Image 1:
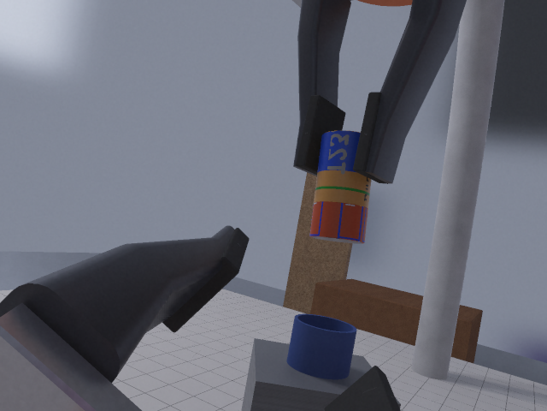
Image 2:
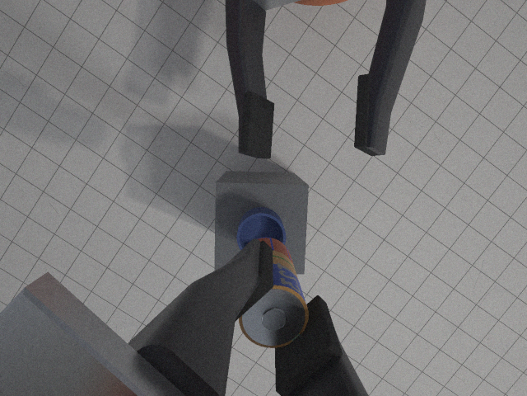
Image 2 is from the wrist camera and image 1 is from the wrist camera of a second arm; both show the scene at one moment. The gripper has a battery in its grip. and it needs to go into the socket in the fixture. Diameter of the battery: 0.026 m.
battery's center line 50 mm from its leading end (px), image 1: [348, 138]
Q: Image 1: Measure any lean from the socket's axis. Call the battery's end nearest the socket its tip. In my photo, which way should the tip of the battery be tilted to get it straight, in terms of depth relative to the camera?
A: Away from the camera
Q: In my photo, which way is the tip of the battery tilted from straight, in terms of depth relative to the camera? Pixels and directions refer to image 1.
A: Toward the camera
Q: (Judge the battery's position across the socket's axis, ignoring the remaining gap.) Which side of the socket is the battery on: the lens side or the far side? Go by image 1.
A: the far side
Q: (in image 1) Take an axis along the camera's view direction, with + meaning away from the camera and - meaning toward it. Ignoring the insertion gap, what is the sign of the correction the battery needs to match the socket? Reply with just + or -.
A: -
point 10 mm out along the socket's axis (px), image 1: [329, 301]
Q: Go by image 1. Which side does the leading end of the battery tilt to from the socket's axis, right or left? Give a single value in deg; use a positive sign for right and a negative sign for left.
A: 3.6
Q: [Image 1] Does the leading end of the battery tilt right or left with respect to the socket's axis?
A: right
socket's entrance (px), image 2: [261, 237]
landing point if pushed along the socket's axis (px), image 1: [322, 321]
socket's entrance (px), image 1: [325, 322]
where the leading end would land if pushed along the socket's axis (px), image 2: [263, 240]
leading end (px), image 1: [336, 240]
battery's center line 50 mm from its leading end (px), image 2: [273, 317]
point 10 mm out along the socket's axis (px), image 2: [261, 242]
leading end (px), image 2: [264, 261]
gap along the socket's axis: 39 mm
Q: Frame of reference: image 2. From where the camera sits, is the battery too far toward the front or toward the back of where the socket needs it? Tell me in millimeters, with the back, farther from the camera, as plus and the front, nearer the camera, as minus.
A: +2 mm
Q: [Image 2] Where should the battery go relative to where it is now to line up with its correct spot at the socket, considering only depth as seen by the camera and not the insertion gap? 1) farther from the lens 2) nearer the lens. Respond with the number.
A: 2
